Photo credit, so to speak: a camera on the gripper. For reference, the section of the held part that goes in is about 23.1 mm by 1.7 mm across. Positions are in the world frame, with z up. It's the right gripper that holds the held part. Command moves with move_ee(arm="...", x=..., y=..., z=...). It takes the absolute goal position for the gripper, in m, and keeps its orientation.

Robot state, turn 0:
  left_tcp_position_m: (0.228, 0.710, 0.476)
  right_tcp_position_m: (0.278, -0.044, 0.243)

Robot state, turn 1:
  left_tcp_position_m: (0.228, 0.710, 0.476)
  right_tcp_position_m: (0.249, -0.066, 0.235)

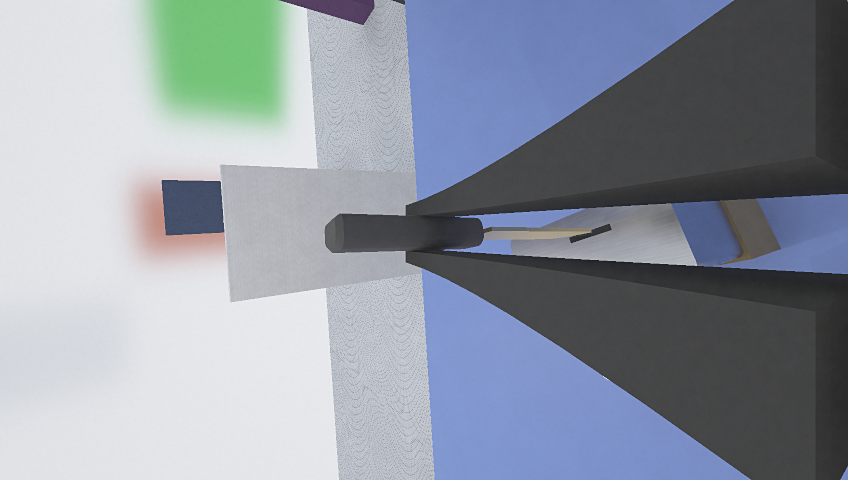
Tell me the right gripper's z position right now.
0.235 m
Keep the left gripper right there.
move_ee(arm="left", x=0.228, y=0.710, z=0.476)
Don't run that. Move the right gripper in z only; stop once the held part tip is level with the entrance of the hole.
move_ee(arm="right", x=0.249, y=-0.066, z=0.220)
